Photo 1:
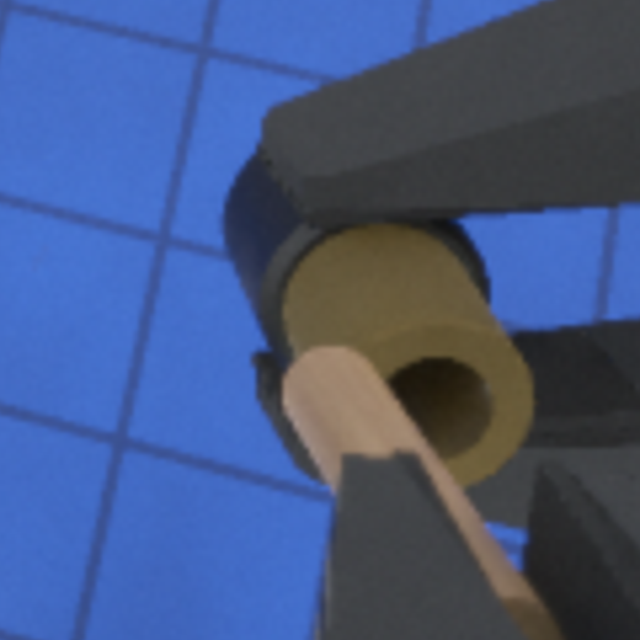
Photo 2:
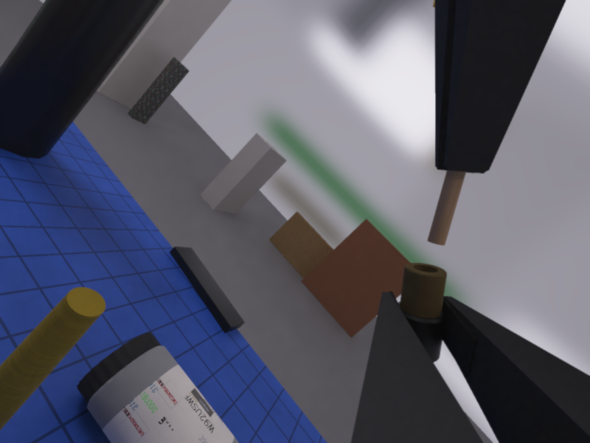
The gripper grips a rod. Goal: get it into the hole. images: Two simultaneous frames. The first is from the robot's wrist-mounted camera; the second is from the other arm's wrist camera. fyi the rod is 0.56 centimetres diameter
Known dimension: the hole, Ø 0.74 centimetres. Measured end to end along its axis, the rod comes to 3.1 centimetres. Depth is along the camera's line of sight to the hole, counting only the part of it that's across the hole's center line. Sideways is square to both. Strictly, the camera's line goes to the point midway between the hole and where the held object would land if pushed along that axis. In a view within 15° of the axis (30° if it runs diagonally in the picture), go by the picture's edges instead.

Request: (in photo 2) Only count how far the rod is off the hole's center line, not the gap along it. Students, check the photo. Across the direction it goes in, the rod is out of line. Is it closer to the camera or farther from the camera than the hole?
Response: Farther
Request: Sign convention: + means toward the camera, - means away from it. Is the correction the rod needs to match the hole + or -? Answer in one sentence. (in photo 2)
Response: The correction is +.
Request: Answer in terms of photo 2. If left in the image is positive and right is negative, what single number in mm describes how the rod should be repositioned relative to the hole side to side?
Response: +2 mm
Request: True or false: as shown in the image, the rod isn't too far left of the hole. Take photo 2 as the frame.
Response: True
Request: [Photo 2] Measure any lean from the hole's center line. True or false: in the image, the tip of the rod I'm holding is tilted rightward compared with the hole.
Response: False
